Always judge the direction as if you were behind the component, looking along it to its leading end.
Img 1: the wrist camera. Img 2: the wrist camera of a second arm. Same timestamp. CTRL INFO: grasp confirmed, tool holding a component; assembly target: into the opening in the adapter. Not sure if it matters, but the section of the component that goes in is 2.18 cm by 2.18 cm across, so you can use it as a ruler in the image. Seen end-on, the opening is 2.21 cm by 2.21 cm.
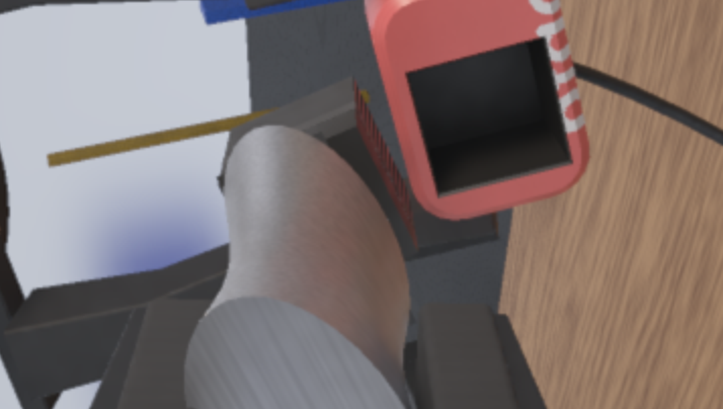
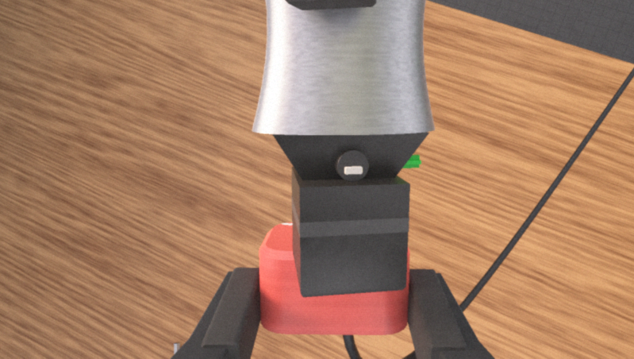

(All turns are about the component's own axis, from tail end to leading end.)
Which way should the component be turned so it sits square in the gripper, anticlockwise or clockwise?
Clockwise

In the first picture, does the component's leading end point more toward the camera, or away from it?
Away

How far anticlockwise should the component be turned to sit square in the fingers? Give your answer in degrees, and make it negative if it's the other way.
-25.5
